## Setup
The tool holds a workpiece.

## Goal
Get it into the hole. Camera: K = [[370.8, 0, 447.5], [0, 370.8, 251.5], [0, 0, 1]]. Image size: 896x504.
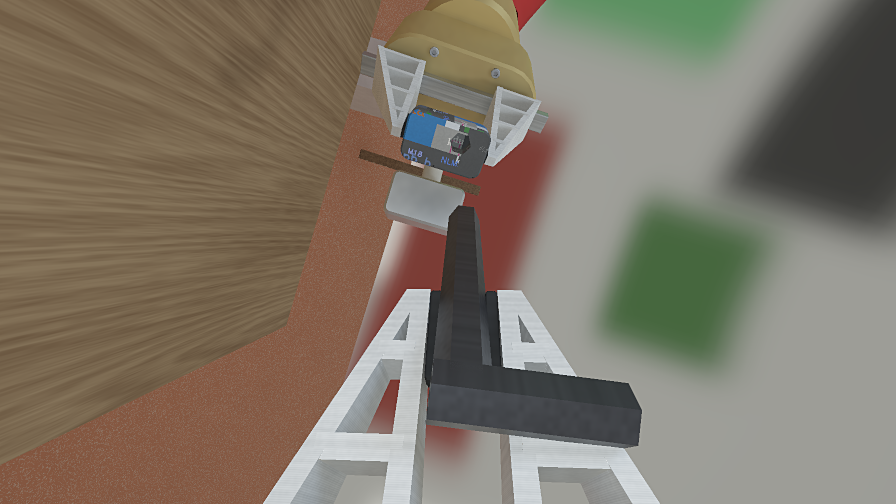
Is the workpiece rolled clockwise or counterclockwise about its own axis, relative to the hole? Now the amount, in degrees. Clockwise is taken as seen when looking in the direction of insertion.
10 degrees counterclockwise

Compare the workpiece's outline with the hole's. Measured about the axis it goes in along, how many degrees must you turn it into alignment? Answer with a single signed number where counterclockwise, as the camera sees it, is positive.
-10 degrees
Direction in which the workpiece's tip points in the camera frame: [0.04, -0.46, 0.89]
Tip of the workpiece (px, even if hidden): [464, 218]
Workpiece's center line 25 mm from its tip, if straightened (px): [467, 264]

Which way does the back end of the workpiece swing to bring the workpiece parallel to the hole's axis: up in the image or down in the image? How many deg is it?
1 degree down
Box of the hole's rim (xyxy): [450, 133, 470, 154]
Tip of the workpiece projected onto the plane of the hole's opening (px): [460, 158]

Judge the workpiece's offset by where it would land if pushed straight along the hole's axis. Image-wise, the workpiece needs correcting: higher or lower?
Higher

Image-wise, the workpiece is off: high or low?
Low

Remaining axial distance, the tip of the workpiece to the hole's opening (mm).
Can't tell exactly when looking along the axis: roughly 59 to 76 mm. A side view would help.

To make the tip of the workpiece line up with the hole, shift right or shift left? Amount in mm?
0.1 mm left
